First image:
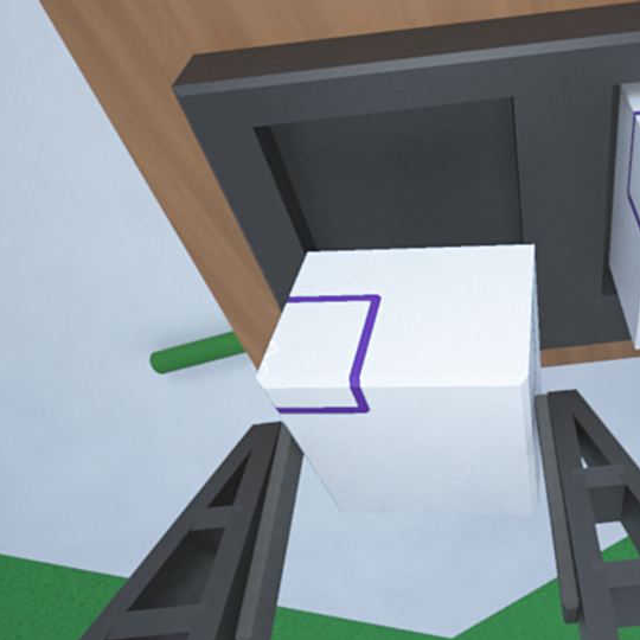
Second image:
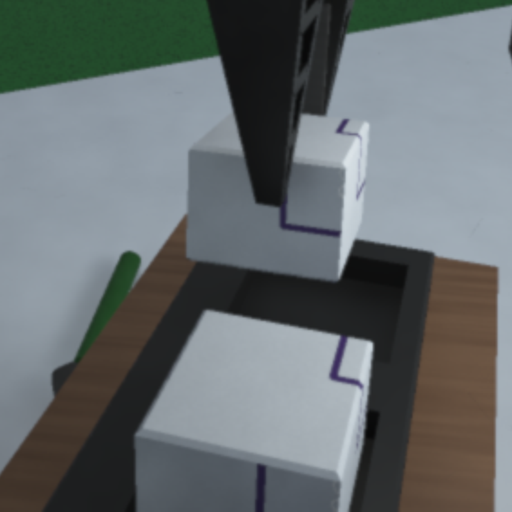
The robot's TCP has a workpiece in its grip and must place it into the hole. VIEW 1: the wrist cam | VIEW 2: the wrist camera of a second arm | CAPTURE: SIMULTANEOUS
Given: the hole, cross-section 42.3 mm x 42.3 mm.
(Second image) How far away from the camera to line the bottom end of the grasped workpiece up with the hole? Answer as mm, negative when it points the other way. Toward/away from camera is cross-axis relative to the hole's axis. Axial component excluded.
+2
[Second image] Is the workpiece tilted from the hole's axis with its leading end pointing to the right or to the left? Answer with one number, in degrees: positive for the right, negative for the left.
0
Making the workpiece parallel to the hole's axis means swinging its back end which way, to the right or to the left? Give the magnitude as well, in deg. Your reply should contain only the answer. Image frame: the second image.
0°
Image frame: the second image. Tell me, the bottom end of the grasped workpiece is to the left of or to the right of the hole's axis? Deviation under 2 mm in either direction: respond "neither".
Left
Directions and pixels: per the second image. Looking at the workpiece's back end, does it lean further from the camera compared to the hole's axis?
Yes
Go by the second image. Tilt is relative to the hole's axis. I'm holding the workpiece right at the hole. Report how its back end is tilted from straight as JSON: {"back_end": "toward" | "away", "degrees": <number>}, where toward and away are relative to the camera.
{"back_end": "away", "degrees": 8}
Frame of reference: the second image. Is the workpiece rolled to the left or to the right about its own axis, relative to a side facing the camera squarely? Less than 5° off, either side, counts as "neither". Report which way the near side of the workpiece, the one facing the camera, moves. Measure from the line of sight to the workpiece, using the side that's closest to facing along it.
Left
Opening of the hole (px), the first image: (410, 228)
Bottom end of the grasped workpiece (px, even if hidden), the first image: (439, 328)
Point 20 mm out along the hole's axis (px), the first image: (406, 295)
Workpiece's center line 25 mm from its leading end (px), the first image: (419, 438)
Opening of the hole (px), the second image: (319, 295)
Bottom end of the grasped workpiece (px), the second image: (279, 241)
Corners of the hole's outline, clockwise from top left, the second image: (263, 240), (408, 265), (389, 363), (217, 330)
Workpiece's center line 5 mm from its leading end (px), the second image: (280, 222)
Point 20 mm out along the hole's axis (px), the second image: (324, 229)
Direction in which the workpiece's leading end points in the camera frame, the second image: [-0.05, 0.97, 0.24]
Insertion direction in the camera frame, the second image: [-0.05, 0.93, 0.36]
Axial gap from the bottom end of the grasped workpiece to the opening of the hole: 17 mm
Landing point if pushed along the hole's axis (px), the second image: (276, 296)
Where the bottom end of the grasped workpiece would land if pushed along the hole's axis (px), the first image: (439, 273)
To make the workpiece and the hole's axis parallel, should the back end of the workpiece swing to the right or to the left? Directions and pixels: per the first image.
Right
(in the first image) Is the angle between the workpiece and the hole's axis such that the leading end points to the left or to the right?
Right
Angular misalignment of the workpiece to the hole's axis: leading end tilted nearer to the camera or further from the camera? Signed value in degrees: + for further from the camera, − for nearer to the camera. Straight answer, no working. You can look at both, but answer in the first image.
-3
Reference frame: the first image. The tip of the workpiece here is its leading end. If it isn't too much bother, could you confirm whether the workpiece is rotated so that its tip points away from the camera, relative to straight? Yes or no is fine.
No
